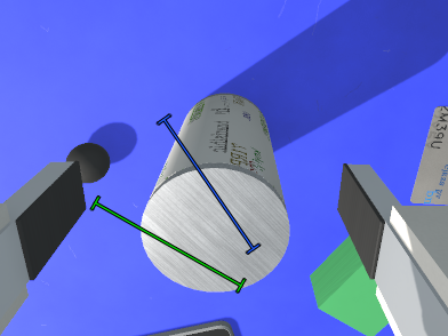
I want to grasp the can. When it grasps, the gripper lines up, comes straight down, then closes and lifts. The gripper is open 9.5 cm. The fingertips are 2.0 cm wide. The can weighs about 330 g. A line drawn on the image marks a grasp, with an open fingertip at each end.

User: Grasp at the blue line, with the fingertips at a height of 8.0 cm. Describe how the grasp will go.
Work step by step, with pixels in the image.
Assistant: Open fingertips: (163, 119) and (253, 248)
Way in: clear.
The fingers overlap it by 4.2 cm from their tips.
Width at the pads: 6.5 cm
Once gripped, the pads press on it head-on.
Weight: about 330 g
Center of mass: (222, 170), 0.5 cm horizontally from the middle of where it's gripped
The pads can hold that.
Answer: It's held firmly, and lifts cleanly.
